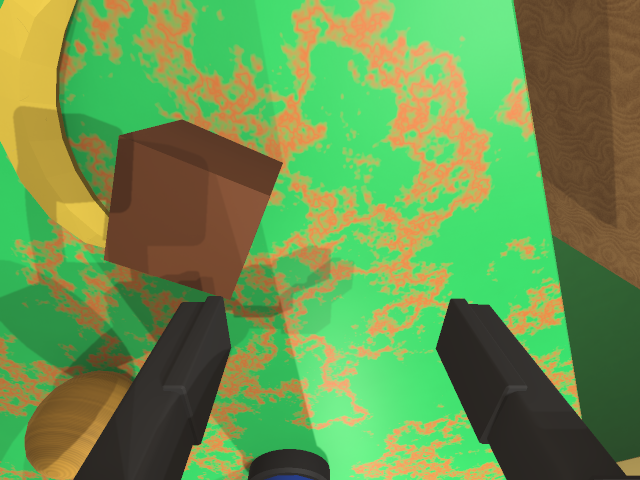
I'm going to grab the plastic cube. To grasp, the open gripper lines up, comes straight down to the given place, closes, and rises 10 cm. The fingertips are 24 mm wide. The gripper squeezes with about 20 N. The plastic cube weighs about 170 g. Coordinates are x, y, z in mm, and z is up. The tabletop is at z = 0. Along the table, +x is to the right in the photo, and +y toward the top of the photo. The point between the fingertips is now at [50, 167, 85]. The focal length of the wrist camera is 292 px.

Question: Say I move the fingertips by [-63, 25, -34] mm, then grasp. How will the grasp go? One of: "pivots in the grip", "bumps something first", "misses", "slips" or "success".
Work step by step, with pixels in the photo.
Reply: Open fingertips: [97, 227] and [284, 230]
Their height above the table: 51 mm
Way in: clear.
The fingers overlap it by 6 mm from their tips.
Width at the pads: 70 mm
Once gripped, the pads press on it about 10° from head-on.
Weight: about 170 g
Center of mass: [204, 205], 3 mm horizontally from the middle of where it's gripped
The pads can hold that.
Answer: success
